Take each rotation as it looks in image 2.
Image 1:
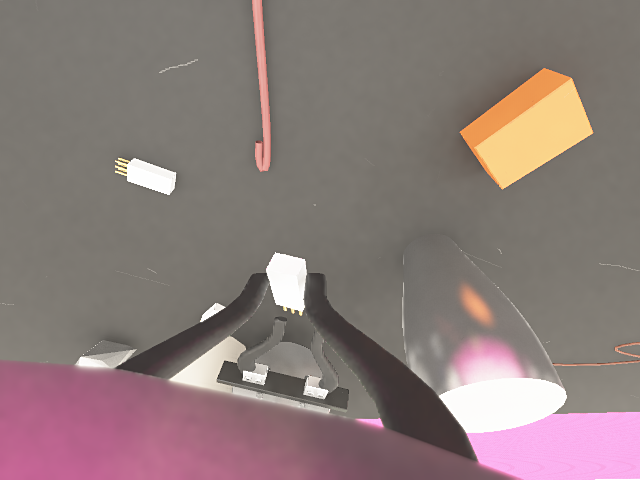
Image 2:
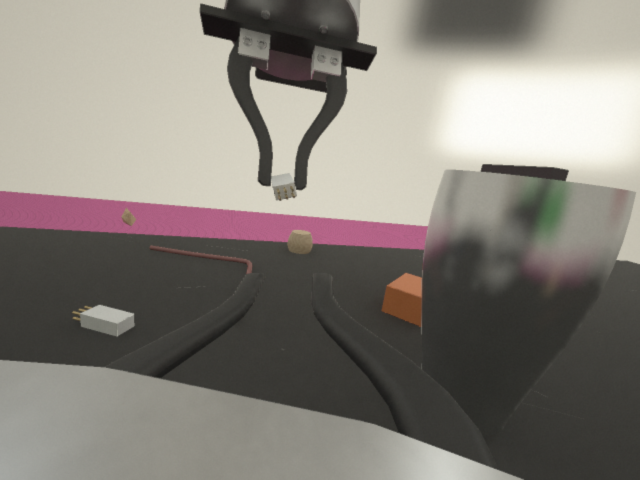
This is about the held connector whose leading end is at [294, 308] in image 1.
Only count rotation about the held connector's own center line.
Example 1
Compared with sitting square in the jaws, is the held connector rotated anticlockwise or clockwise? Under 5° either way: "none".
anticlockwise
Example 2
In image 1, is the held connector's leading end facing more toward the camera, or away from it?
away
